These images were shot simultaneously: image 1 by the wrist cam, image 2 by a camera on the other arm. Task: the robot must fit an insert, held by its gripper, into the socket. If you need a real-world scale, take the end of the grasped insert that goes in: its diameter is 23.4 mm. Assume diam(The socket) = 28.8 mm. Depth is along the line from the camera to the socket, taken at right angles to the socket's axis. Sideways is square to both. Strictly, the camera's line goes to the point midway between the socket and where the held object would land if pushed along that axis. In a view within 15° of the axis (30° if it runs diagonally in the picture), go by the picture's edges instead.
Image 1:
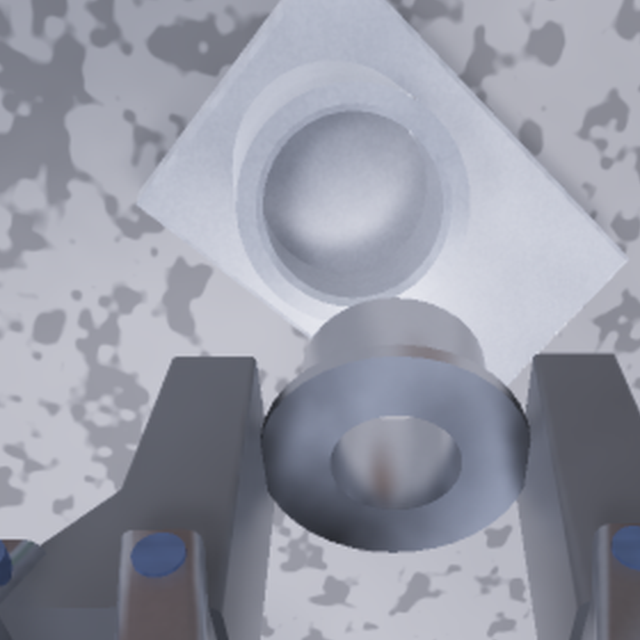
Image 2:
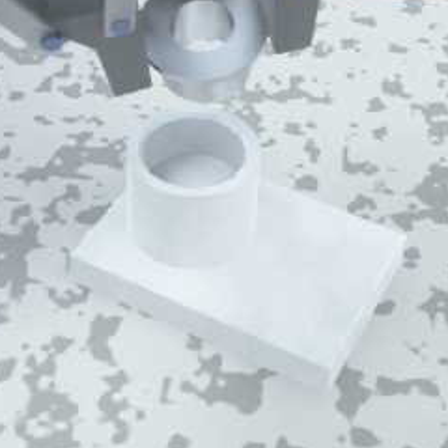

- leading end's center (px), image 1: (394, 375)
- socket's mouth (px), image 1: (355, 211)
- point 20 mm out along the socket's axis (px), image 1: (374, 246)
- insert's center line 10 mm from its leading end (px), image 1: (395, 427)
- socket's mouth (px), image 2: (193, 148)
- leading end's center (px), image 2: (205, 63)
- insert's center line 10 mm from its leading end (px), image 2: (203, 40)
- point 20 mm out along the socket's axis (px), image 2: (195, 93)
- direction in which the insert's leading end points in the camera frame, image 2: [0.00, 0.57, 0.82]
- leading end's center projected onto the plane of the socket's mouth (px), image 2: (201, 176)
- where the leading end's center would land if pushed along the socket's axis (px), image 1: (354, 280)
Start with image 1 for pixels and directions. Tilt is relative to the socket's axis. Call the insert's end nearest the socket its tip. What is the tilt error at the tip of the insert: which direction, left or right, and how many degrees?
Right, 14.1°
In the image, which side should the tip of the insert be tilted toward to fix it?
Left
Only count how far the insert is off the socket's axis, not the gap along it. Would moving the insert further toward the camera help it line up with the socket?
Yes
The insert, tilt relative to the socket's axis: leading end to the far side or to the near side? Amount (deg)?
near side, 11.1°
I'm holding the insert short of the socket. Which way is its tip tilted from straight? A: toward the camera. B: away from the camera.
A
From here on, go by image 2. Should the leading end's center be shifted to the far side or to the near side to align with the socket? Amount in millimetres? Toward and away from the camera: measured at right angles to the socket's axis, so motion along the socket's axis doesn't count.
far side, 10.8 mm
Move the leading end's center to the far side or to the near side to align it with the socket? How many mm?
far side, 10.8 mm
